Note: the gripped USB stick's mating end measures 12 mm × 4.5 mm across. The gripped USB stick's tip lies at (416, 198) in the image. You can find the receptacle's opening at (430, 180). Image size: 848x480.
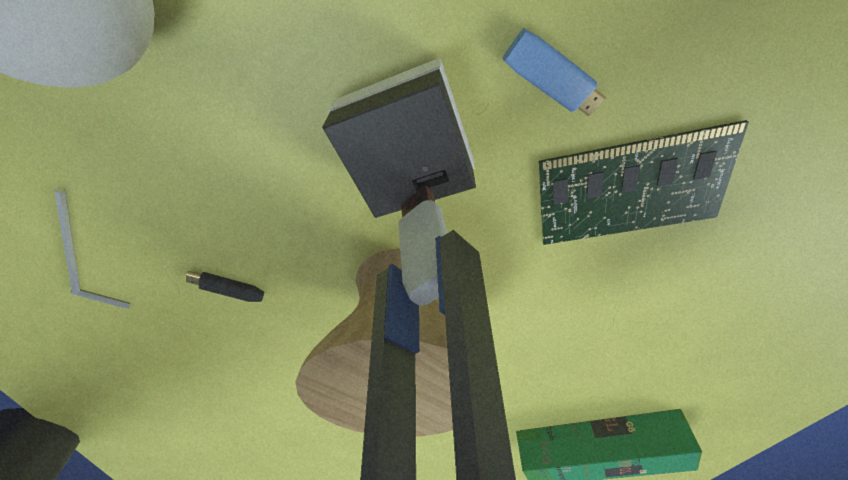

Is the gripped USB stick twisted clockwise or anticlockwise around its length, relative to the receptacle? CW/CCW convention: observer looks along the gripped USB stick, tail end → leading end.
anticlockwise
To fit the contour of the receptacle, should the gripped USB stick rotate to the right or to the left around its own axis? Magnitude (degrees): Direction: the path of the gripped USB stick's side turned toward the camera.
right, 20°
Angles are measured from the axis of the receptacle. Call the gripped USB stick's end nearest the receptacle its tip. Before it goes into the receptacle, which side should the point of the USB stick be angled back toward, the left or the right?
It should be angled back toward the right.
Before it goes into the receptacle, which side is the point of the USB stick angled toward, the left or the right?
It's angled toward the left.
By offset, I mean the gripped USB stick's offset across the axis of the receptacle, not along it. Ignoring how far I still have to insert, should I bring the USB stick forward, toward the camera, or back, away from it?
I should bring it forward.
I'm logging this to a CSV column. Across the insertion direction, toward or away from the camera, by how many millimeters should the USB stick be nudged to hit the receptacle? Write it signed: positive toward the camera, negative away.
7.2
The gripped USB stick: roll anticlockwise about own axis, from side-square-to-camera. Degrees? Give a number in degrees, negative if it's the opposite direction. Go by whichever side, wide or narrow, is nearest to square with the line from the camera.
34
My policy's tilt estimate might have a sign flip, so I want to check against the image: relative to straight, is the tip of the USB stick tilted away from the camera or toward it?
The tip is tilted away from the camera.
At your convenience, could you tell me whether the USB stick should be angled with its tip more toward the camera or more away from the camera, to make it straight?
Toward
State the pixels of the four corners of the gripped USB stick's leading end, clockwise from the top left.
(400, 204), (425, 184), (433, 192), (408, 211)
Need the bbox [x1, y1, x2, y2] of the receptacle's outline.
[411, 169, 449, 191]
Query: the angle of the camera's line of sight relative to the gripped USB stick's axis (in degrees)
32°
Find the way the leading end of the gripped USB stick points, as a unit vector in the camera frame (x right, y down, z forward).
[-0.10, -0.62, 0.78]
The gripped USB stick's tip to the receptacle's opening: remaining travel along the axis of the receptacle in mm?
0.9 mm
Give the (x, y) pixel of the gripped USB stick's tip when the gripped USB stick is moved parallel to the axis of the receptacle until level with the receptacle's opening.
(416, 197)
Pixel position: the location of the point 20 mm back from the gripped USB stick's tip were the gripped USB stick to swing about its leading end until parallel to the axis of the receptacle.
(414, 233)
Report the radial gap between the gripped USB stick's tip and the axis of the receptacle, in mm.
8.6 mm
